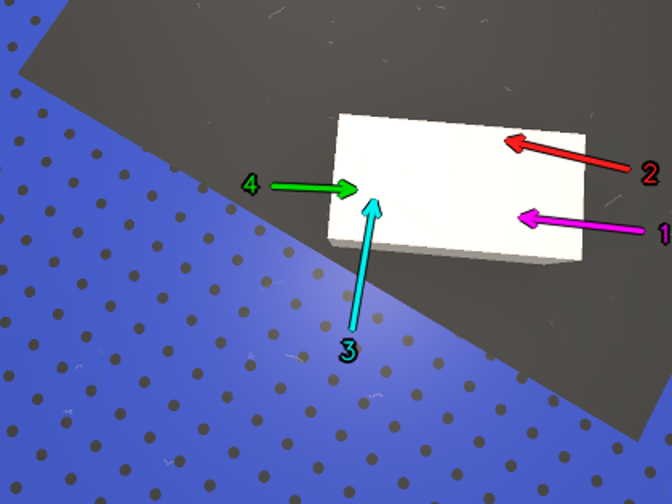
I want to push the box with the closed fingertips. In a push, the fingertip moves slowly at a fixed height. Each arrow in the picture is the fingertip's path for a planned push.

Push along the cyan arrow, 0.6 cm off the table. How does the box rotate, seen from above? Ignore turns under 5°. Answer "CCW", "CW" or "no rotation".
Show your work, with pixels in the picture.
The push goes from (352, 329) to (373, 201).
In the picture, it goes mostly up.
The center of mass is at (449, 194). Projected to the push's height, it's at (443, 200).
The push's line passes left of the center of mass.
Pushing up, left of the center of mass, turns it clockwise.
Answer: CW
